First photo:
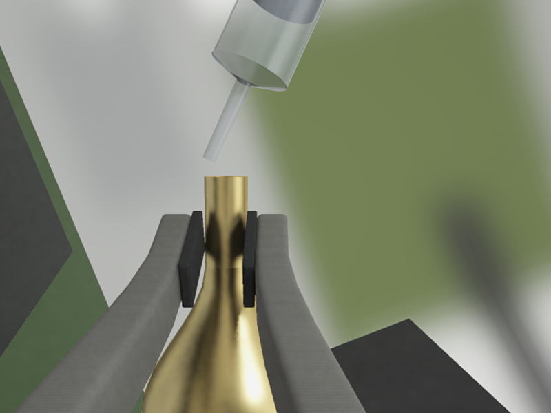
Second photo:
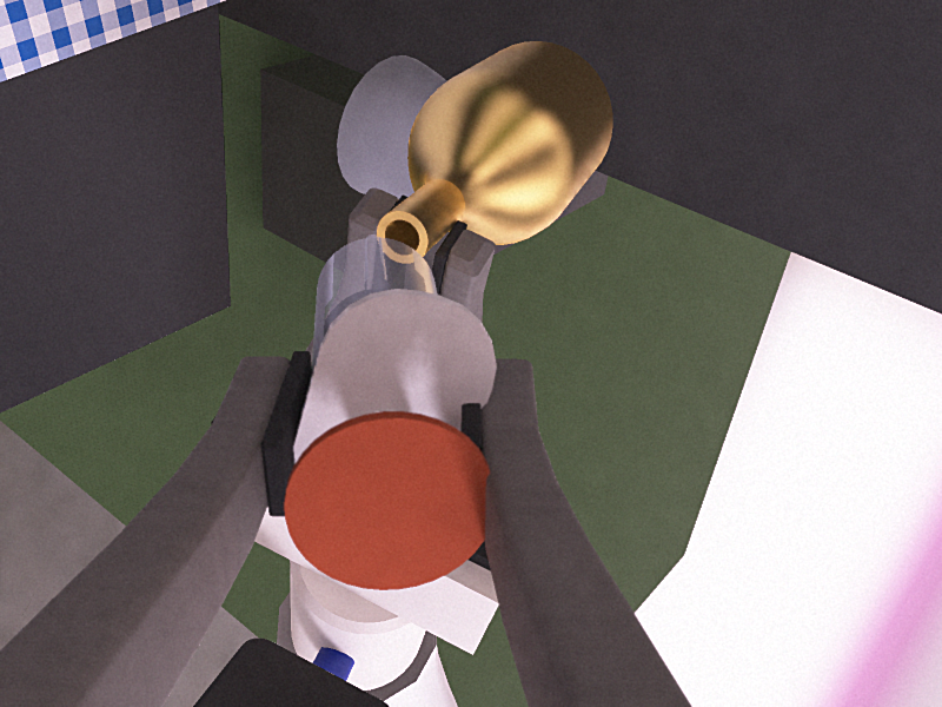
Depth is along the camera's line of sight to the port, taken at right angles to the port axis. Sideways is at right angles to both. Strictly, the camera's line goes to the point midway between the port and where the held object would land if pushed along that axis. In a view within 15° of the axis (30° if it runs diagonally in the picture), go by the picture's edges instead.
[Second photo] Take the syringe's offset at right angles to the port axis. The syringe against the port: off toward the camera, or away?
away
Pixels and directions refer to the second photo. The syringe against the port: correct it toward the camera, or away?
toward the camera
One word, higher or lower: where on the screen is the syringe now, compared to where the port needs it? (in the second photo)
higher
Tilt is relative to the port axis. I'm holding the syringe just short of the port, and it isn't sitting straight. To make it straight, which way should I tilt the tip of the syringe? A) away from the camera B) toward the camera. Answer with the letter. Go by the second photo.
B
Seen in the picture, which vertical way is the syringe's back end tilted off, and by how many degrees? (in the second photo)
Down, 17°
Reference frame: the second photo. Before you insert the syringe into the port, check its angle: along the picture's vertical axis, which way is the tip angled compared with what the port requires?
Up
